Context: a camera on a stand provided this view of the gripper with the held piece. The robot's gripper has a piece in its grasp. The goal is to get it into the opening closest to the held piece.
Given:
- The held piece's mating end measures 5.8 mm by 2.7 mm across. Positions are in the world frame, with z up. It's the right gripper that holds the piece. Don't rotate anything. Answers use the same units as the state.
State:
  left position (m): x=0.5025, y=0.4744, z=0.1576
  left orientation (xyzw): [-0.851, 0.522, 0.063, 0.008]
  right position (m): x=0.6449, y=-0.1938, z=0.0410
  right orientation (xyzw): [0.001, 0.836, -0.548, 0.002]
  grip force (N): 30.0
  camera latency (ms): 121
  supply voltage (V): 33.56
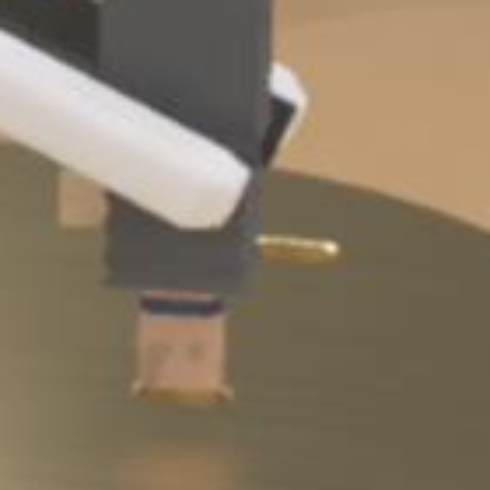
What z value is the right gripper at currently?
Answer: 0.0410
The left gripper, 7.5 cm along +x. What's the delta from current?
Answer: x=0.0750, y=0.0000, z=0.0000
